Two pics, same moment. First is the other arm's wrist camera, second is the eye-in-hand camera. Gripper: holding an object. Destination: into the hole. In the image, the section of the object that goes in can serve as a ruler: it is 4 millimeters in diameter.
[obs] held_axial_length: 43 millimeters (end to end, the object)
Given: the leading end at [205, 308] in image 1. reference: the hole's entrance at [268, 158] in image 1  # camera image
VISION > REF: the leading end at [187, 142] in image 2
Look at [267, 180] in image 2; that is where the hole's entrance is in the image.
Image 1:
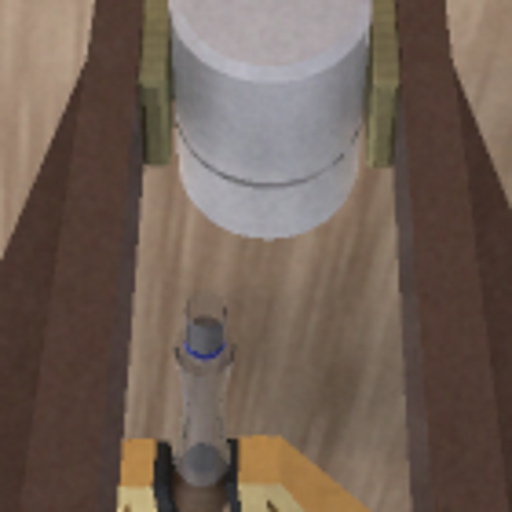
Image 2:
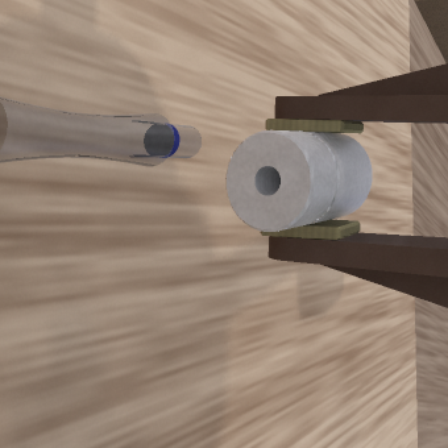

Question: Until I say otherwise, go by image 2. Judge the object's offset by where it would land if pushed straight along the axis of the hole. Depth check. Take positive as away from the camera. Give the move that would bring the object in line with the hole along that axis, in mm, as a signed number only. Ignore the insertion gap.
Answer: +2.7
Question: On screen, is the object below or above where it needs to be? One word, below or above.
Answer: above
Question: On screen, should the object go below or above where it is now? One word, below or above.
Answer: below
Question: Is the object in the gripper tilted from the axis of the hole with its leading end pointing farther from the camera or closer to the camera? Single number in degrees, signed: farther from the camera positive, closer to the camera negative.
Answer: +4
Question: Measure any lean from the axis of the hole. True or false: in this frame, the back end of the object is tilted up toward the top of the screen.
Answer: True
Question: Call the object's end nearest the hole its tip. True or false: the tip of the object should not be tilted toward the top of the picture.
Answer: False
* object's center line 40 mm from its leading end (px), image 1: [201, 499]
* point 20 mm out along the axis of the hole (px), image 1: [267, 271]
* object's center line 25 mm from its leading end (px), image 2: [28, 132]
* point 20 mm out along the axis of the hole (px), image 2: [185, 188]
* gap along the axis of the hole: 23.0 mm
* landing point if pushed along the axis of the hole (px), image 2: [282, 142]
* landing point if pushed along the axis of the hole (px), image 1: [199, 182]
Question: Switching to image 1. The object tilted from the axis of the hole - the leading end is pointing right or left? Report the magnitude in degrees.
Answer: right, 2 degrees
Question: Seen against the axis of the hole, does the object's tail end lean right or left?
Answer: left
